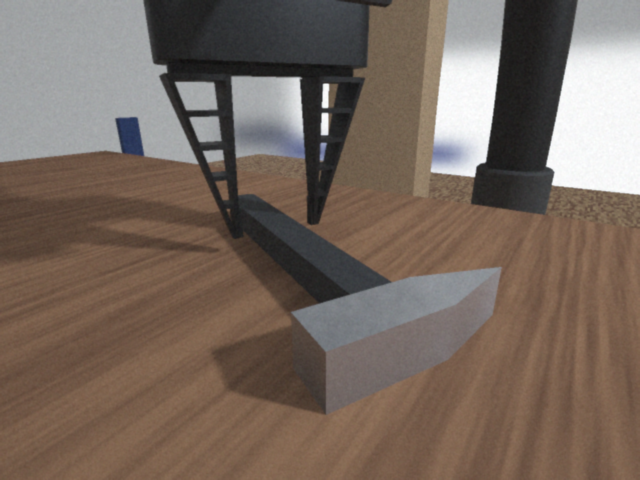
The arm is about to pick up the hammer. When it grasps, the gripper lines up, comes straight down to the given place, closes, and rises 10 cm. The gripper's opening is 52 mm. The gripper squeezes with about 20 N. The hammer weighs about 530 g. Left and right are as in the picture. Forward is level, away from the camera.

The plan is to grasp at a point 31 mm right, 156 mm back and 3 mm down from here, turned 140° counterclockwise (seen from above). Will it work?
No.
